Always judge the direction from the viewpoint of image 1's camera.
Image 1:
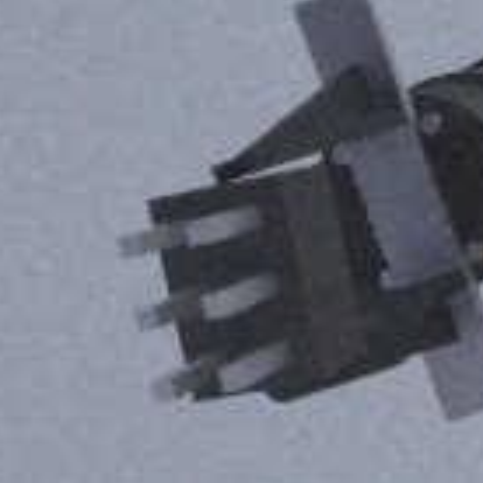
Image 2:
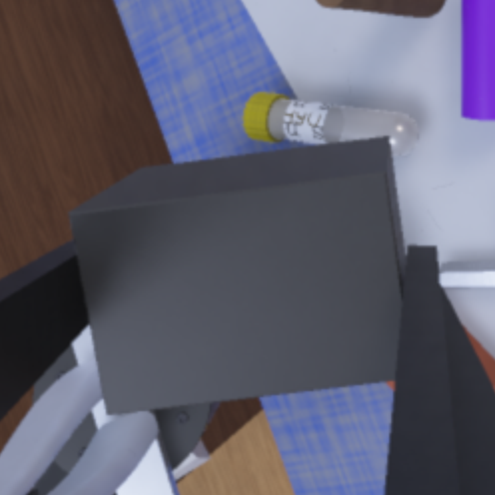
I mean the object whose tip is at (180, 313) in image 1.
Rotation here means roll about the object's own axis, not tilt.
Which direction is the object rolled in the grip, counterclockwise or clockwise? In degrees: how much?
7 degrees clockwise
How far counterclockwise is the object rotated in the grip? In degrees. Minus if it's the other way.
-7
